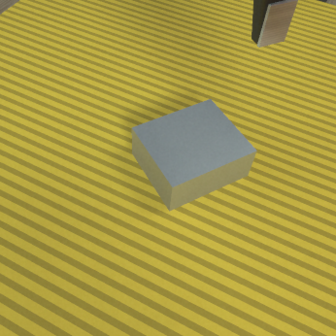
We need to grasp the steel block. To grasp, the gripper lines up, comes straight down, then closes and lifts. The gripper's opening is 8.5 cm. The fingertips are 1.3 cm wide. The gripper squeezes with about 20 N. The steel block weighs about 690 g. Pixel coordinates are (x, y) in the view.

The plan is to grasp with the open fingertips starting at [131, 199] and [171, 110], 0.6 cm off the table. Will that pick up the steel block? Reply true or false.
false
